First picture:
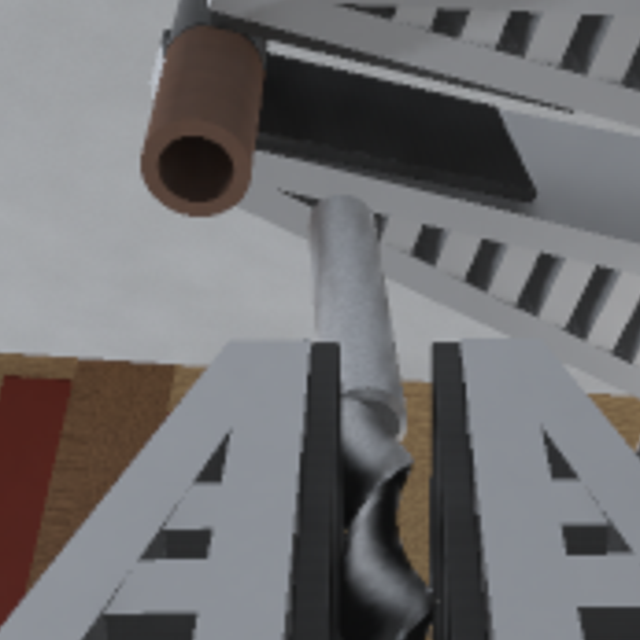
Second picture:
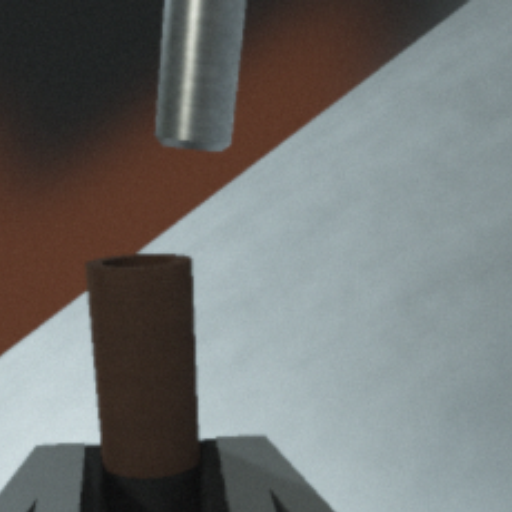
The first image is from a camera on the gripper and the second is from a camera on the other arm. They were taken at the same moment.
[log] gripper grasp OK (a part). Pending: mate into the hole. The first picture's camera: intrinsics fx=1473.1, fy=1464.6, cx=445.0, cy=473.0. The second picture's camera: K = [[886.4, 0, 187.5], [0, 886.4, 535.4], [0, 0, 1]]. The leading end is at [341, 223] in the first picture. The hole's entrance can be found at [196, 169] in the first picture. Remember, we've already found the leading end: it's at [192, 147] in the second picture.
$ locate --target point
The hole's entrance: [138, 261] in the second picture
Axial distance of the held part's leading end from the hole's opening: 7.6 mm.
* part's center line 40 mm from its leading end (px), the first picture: [386, 601]
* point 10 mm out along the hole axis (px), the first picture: [182, 246]
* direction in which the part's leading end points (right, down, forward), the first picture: [-0.11, -0.56, 0.82]
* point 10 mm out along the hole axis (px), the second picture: [129, 107]
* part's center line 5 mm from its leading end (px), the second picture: [200, 51]
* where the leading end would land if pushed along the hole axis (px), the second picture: [196, 280]
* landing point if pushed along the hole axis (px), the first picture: [343, 166]

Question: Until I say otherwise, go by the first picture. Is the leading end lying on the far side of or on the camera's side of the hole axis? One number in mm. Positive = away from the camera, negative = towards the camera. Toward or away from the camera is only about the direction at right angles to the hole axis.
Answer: -1.8

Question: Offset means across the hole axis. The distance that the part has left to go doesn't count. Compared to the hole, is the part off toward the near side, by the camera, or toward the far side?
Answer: Toward the near side, 1.8 mm.

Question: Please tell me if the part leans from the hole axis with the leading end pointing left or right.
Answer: left

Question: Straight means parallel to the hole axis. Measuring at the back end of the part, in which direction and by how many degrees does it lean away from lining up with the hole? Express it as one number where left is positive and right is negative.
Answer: -3°

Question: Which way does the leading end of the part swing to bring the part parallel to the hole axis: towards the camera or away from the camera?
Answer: towards

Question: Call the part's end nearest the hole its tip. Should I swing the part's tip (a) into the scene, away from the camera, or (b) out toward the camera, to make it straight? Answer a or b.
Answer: b

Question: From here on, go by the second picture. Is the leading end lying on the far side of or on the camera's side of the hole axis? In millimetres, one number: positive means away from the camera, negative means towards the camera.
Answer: -9.6

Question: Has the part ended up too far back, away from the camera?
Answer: No

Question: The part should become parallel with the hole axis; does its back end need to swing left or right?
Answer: left

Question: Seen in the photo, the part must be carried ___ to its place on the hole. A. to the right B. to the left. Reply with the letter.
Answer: B

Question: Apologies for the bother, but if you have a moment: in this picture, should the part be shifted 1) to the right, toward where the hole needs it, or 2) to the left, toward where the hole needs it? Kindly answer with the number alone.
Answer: 2
